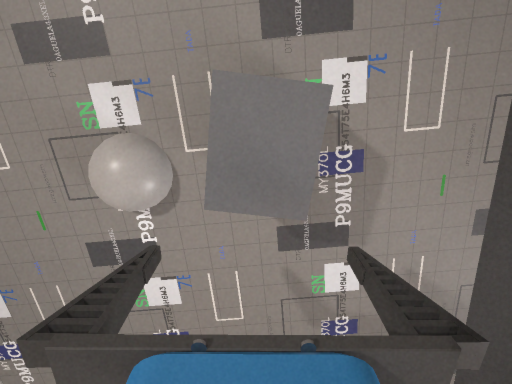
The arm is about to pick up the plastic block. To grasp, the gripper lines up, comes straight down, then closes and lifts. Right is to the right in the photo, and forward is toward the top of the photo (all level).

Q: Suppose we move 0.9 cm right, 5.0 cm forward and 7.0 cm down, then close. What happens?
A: It's held firmly, and lifts cleanly.
